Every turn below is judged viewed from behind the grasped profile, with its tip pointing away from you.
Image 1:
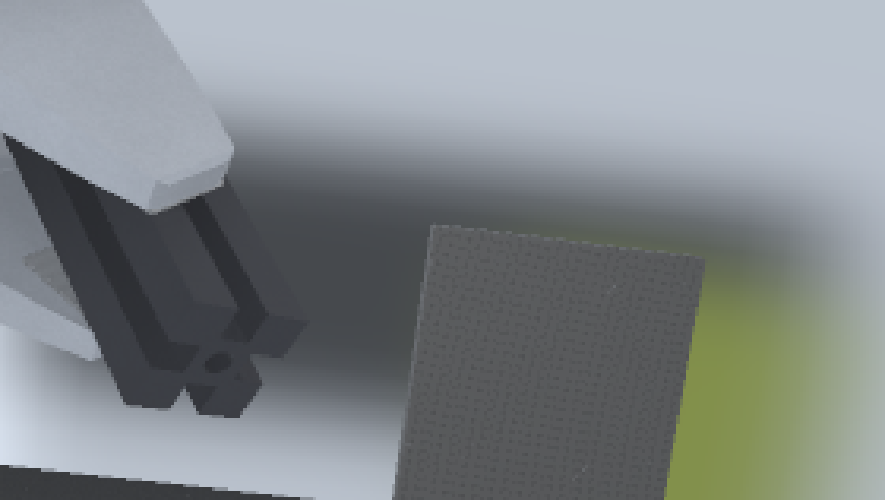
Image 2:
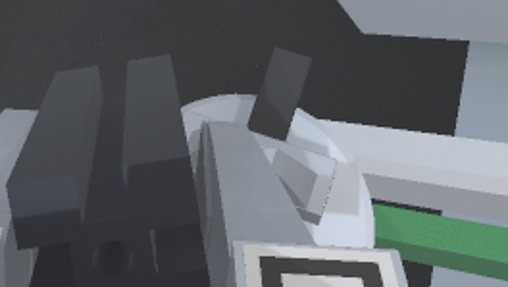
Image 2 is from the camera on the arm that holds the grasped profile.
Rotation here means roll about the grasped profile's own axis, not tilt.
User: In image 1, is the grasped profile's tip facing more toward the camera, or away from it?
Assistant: toward
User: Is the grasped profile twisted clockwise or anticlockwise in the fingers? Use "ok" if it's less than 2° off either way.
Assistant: anticlockwise
